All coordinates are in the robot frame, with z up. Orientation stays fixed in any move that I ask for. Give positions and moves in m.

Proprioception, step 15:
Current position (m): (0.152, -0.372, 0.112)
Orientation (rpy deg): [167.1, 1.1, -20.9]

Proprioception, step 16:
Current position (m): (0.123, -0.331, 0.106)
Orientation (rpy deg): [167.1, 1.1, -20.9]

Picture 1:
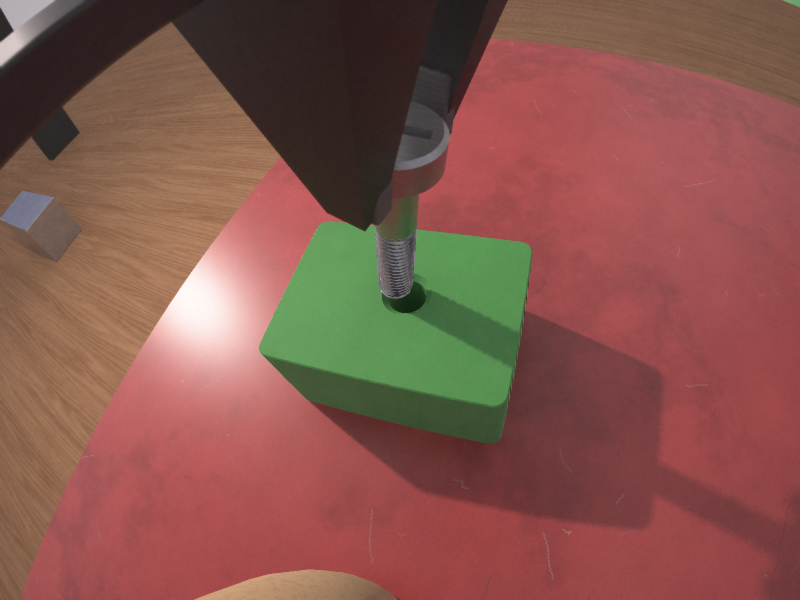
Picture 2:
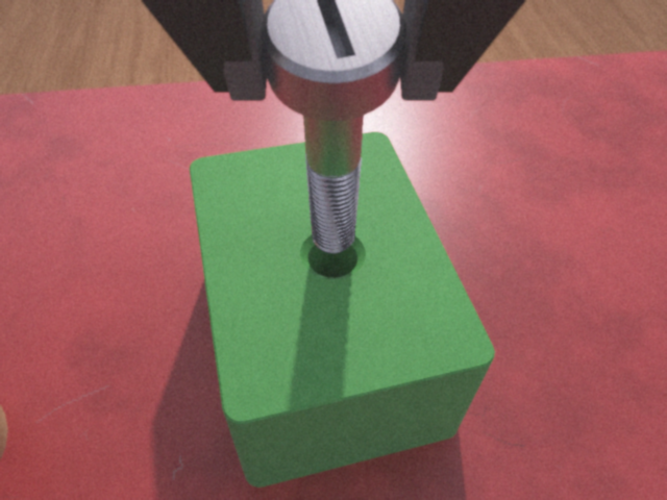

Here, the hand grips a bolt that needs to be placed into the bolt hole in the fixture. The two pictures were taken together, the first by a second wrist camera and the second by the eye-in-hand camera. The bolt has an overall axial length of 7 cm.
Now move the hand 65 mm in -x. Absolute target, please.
(0.058, -0.331, 0.106)
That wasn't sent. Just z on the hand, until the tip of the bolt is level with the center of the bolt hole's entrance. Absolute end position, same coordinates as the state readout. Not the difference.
(0.123, -0.331, 0.103)
